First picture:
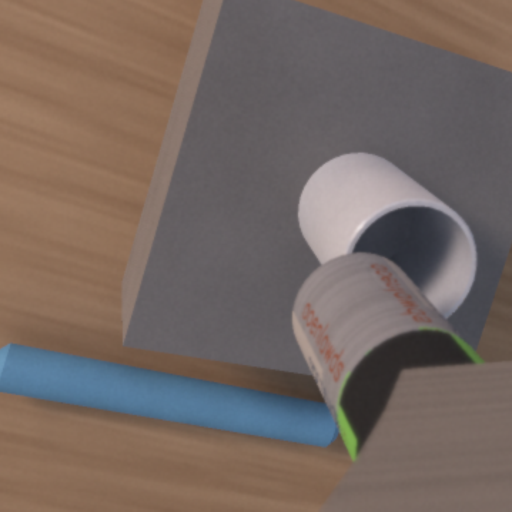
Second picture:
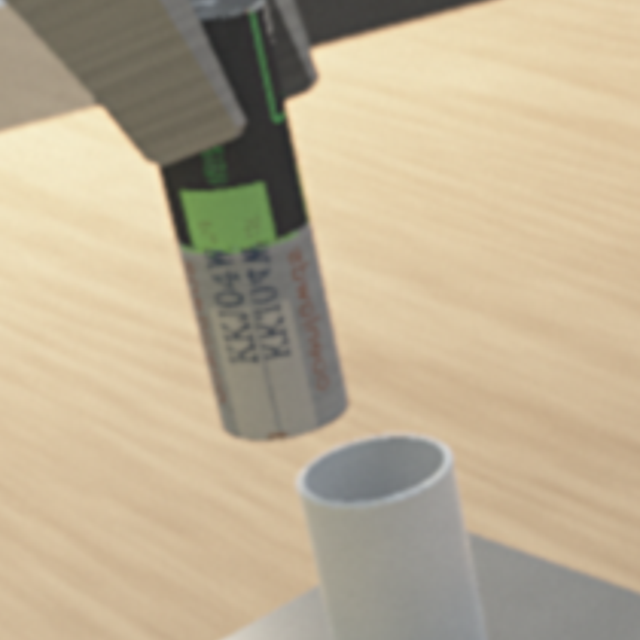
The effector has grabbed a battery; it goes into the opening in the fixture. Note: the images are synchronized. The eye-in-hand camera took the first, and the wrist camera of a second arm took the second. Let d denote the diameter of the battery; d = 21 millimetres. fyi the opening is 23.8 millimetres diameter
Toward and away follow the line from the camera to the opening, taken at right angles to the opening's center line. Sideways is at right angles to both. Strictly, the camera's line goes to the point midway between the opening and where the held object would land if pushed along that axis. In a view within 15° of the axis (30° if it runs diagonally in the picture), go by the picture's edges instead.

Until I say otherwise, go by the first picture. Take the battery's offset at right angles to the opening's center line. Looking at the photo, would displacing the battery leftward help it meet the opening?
No
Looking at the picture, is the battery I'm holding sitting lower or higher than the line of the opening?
lower
